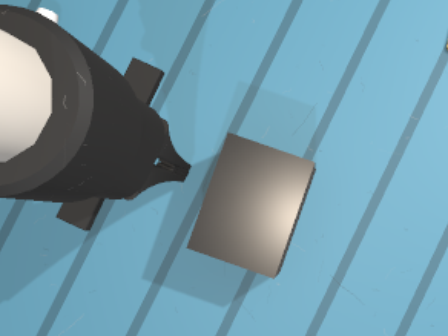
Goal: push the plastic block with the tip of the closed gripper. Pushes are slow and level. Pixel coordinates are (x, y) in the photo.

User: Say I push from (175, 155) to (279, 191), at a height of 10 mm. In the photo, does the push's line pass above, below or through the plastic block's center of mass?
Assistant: Above it

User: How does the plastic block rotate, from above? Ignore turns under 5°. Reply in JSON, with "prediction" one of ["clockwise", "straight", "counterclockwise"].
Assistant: {"prediction": "clockwise"}
